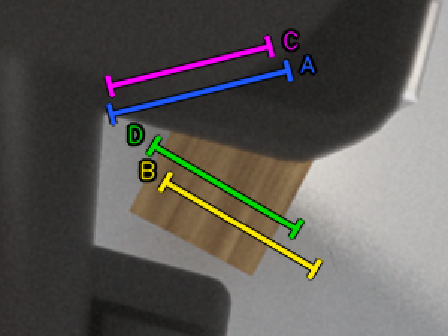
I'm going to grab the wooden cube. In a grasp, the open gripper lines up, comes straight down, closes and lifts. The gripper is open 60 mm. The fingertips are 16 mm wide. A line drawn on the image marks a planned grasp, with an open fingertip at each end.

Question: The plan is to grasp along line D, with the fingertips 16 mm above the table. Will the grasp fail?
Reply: No
